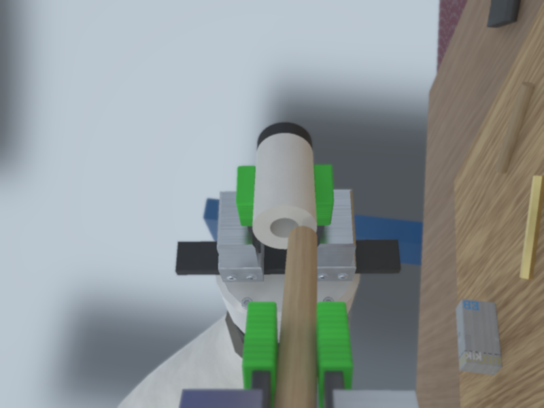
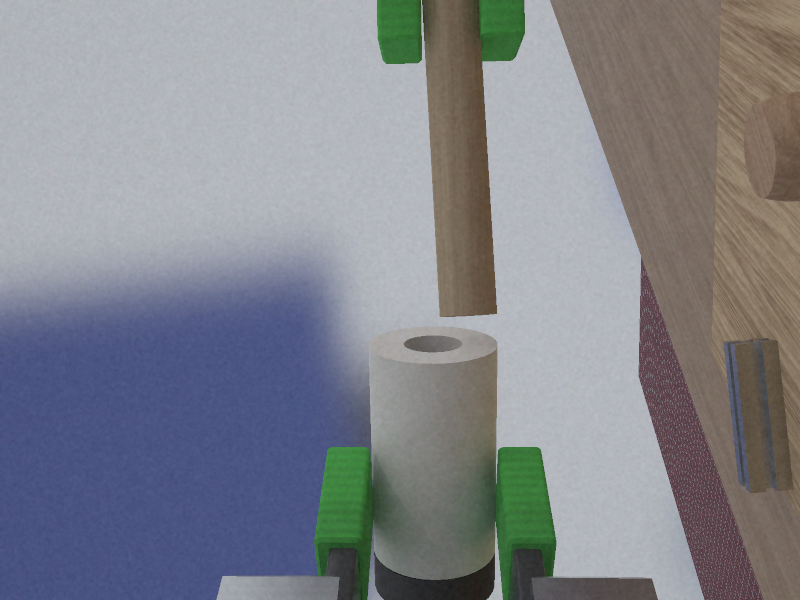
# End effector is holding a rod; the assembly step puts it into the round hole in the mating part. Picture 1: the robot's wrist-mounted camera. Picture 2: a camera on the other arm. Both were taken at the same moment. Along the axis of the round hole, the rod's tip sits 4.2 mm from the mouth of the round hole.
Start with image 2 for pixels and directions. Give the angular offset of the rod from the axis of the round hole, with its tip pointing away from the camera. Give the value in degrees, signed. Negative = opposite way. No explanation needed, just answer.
-16.3

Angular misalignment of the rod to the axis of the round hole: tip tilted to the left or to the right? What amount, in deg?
3.1° right

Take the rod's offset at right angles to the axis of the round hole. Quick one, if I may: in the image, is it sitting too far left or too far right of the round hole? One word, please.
right

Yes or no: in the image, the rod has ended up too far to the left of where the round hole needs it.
No
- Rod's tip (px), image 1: x=302, y=238
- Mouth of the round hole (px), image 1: x=284, y=228
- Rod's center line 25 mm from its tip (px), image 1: x=300, y=292
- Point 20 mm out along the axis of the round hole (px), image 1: x=284, y=283
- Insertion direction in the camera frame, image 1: [0.02, -0.71, 0.71]
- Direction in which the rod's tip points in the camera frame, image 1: [0.07, -0.48, 0.87]
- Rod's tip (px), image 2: x=468, y=315
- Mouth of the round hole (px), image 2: x=432, y=343
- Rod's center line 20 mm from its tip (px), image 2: x=460, y=178
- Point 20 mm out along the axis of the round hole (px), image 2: x=431, y=207
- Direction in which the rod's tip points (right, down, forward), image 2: [0.05, 1.00, -0.05]
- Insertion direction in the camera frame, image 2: [0.02, 0.97, 0.24]
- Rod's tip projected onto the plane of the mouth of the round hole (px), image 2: x=468, y=343
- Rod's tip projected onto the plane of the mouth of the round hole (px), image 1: x=302, y=227
